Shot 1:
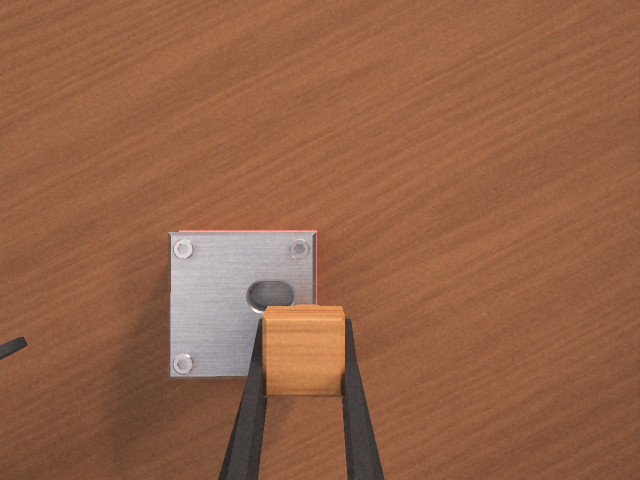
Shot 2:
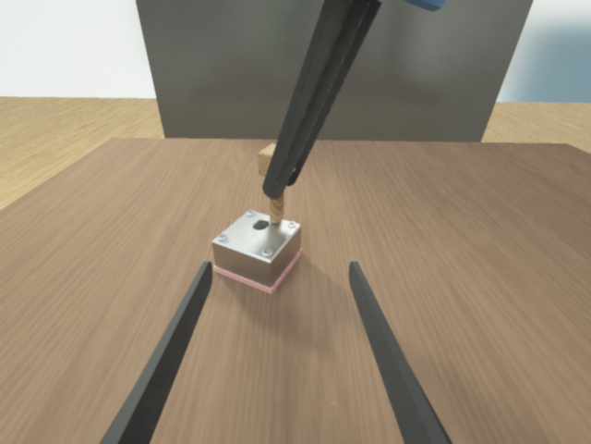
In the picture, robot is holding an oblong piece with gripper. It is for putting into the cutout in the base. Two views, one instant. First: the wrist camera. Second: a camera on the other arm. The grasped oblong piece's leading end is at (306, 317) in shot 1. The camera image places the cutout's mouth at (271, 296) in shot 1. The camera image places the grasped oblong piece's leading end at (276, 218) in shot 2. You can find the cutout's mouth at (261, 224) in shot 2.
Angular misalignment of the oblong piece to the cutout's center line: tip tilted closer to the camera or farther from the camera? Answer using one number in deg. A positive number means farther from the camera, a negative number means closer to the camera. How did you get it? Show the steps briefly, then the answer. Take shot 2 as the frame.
If it were straight, the oblong piece would be seen about 57° from end-on
It's seen about 54° from end-on
Its tail end leans 57 - 54 = 3° closer to the camera, so its tip points farther from the camera
=> +3
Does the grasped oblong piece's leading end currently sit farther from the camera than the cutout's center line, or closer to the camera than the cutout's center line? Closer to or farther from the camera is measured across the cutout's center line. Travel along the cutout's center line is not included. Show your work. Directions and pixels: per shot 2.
Tip at (276, 218), cutout at (261, 224)
Gap along the axis ≈ 1.3 mm
Pushed straight in, it lands at (276, 219)
Its miss has a component of 4.6 px farther from the camera
Scale that way ≈ 0.72 px/mm
Offset = 4.6 / 0.72 = 6.4 mm
=> Farther
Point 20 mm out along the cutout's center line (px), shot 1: (268, 302)
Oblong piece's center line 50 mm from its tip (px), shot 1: (304, 352)
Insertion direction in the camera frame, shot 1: [-0.03, 0.01, 1.00]
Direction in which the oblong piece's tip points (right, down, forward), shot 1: [0.00, -0.03, 1.00]
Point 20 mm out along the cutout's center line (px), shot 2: (260, 201)
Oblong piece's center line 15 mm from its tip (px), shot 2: (276, 201)
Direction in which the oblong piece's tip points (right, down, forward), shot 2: [-0.03, 0.81, 0.59]
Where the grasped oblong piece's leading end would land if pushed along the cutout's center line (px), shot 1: (306, 317)
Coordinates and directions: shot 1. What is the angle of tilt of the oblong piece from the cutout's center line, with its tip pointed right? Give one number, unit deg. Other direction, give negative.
+2
